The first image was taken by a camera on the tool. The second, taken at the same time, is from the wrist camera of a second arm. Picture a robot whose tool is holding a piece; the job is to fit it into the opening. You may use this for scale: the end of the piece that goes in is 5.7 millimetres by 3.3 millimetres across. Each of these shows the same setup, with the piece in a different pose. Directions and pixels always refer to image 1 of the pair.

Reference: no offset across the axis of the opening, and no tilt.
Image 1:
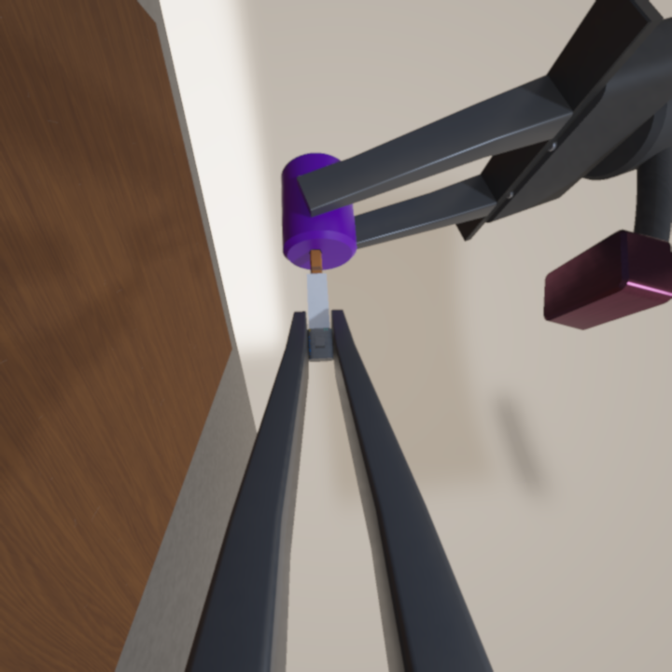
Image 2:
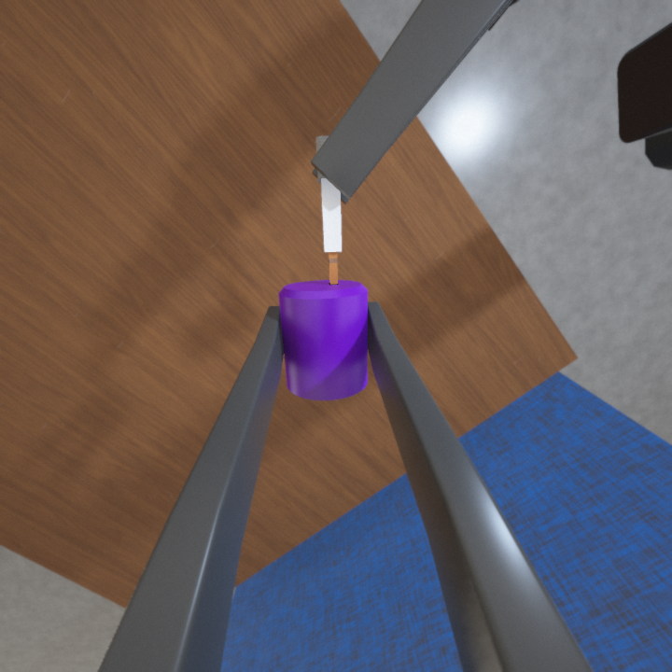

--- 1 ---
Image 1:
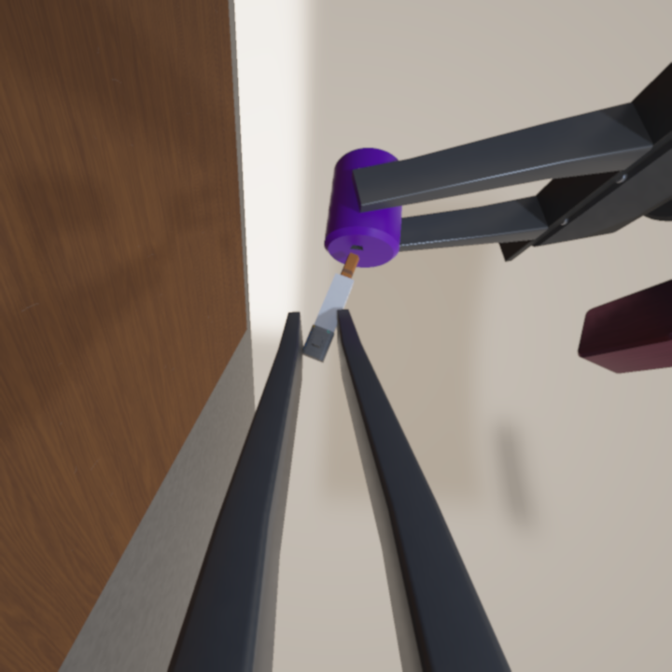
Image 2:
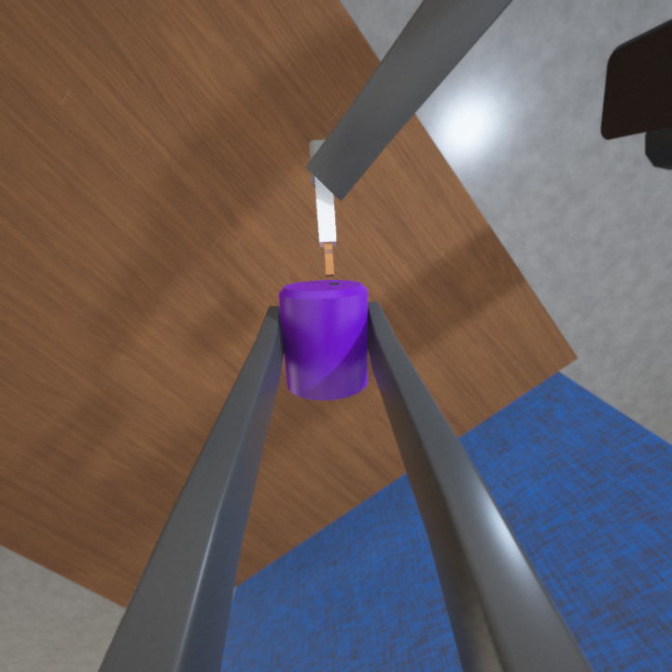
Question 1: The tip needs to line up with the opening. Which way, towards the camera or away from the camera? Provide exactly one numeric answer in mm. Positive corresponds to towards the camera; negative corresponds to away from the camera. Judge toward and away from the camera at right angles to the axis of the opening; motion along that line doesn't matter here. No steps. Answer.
1
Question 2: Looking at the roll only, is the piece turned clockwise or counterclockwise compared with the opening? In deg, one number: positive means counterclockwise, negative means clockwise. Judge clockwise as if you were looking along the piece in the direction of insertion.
0
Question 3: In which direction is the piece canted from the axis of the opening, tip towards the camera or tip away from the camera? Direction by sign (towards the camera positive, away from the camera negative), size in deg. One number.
1
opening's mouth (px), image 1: [357, 247]
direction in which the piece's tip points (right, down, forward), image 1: [0.36, -0.91, 0.19]
